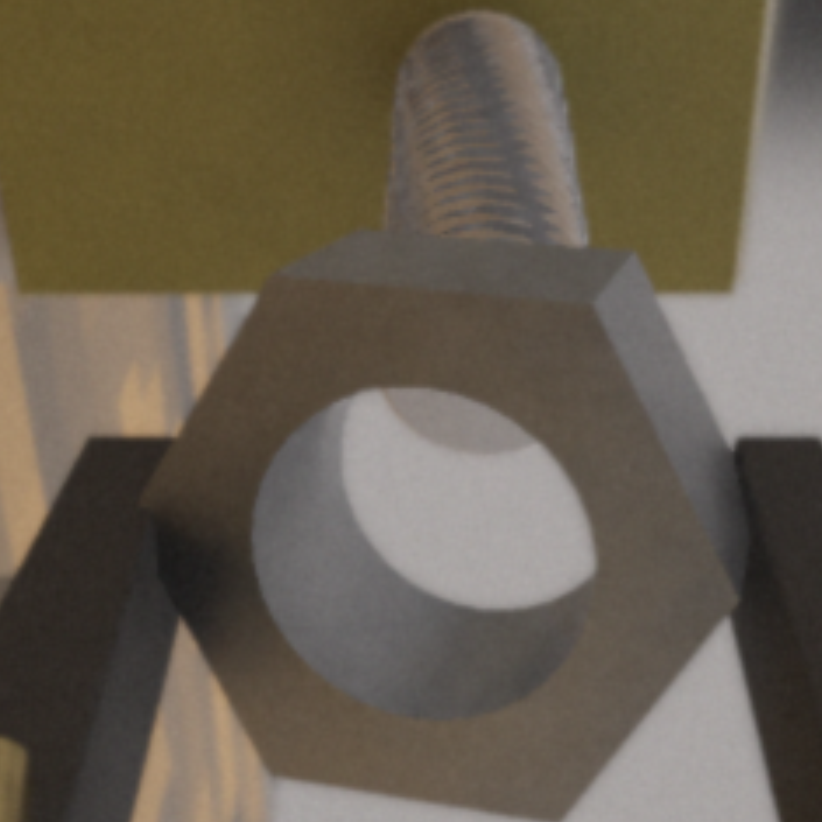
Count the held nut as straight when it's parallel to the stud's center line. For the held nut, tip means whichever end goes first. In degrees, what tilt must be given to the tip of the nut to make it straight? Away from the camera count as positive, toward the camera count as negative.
-17°

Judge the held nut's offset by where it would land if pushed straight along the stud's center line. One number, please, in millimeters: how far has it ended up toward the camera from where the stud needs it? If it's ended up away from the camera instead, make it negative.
+5.6 mm

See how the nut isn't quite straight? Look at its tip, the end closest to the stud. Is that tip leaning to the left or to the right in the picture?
Right
